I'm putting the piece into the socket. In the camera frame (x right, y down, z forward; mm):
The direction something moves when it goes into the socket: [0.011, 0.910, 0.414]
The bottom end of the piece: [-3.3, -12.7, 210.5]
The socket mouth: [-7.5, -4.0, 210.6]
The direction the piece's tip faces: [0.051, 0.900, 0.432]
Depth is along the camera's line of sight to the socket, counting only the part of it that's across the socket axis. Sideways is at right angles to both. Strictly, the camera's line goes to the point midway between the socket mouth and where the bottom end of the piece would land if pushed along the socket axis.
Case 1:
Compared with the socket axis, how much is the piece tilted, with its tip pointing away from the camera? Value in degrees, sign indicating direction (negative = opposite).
1

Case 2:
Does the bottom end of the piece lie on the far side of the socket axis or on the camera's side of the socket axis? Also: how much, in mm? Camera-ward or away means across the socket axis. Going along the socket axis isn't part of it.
Far side, 3.3 mm

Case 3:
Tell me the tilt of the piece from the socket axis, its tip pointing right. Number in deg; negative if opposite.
2

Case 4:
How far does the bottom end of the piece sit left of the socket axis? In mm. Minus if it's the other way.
-4.5
